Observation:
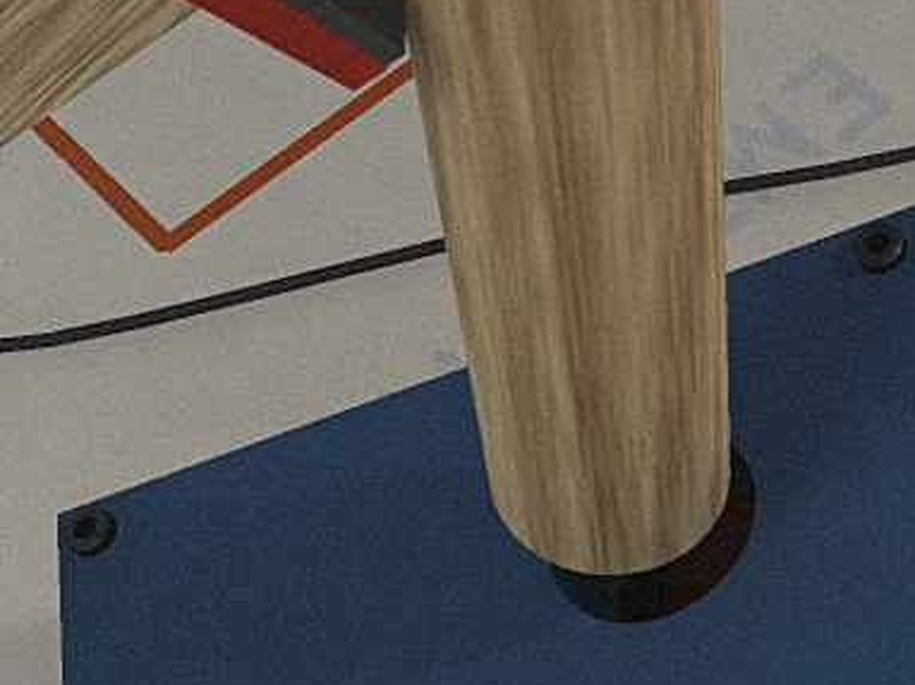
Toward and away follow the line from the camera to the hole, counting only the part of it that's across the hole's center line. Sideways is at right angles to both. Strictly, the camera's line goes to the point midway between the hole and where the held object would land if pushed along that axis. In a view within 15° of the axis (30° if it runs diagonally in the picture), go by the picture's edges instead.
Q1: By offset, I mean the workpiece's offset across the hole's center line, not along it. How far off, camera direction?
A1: 1 mm too close to the camera.
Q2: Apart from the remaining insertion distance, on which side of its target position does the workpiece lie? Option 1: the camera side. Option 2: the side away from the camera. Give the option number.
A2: 1
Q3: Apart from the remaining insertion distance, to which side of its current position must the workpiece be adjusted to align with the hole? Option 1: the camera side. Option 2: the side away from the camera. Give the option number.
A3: 2
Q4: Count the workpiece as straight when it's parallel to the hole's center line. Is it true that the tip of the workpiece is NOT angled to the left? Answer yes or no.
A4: no
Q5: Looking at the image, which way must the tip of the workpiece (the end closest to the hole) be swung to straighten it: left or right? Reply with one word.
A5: right
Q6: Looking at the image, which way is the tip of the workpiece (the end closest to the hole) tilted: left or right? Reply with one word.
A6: left
